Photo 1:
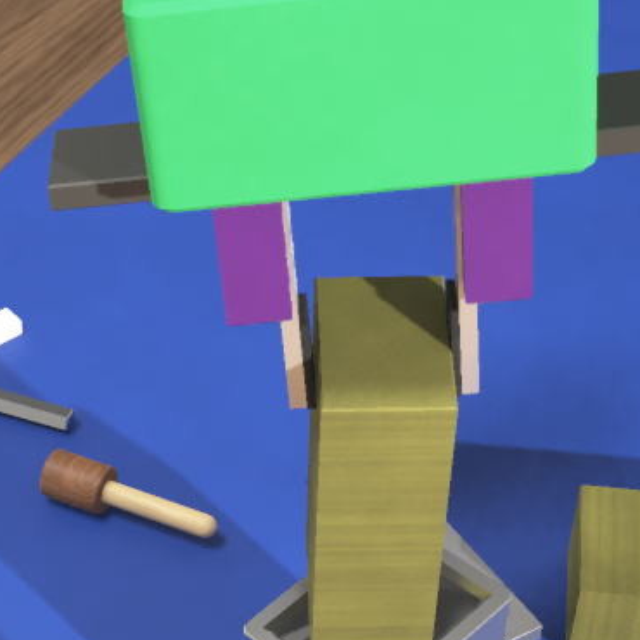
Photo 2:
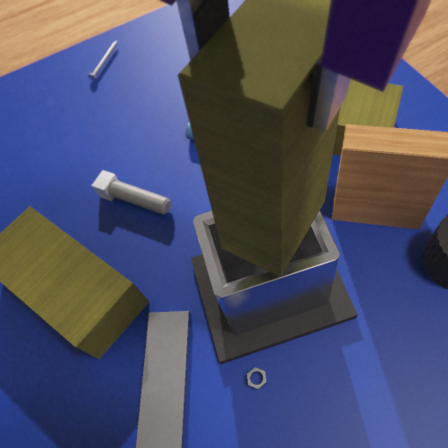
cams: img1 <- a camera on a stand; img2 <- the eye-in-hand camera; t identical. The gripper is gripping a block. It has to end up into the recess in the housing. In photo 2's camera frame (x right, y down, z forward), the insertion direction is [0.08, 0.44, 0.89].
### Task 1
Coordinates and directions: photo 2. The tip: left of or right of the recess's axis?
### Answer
right
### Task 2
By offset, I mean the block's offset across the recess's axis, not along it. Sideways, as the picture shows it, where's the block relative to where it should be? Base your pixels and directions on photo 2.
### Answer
Too far right
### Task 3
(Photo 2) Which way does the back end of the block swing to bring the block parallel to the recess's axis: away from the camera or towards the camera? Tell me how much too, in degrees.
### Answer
towards, 1.3 deg
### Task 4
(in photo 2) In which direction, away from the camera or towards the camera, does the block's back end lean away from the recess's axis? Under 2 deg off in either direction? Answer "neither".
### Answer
neither
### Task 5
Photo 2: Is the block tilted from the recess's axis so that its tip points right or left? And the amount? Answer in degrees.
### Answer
left, 1.9 deg
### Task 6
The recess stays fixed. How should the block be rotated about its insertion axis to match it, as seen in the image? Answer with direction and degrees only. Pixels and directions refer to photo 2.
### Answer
clockwise 43.2 degrees
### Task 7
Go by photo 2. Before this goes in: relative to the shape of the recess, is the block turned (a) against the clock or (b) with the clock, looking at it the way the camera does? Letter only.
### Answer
a
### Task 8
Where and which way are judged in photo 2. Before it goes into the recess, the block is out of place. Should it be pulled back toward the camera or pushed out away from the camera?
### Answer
Pulled back
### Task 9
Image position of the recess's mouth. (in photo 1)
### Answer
(378,610)
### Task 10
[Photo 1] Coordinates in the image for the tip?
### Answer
(365,603)
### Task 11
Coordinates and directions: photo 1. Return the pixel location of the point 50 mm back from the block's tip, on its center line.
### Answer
(375,463)
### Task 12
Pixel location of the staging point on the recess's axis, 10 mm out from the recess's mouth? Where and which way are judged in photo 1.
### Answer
(380,584)
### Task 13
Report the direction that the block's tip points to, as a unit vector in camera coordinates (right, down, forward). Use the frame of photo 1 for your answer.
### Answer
[0.04, 0.64, 0.77]
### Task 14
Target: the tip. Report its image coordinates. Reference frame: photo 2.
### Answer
(274,224)
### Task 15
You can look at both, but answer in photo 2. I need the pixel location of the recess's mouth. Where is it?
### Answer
(263,236)
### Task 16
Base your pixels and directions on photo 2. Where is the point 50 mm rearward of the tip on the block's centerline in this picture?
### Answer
(272,145)
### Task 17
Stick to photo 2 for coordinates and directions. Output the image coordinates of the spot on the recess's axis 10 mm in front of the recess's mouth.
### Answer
(262,225)
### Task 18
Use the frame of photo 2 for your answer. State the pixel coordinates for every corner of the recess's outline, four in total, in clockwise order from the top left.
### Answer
(207,223), (298,194), (323,249), (225,281)
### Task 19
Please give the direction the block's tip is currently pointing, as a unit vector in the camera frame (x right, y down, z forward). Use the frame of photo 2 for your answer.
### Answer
[0.05, 0.47, 0.88]
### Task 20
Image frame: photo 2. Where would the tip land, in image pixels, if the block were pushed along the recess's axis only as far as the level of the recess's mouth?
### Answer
(275,232)
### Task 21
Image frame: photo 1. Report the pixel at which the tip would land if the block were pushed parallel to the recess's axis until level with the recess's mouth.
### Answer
(364,622)
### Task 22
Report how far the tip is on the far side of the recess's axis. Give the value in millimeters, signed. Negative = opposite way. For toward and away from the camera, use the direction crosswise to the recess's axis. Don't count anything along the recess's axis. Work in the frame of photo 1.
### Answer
-4.3
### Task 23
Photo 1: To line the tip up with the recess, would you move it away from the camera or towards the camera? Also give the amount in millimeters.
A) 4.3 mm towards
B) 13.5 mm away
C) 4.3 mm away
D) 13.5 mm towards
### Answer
C
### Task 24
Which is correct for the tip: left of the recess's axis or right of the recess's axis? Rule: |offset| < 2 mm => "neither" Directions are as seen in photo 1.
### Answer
left
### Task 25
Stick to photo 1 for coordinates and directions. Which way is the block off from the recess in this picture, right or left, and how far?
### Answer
Left, 3.3 mm
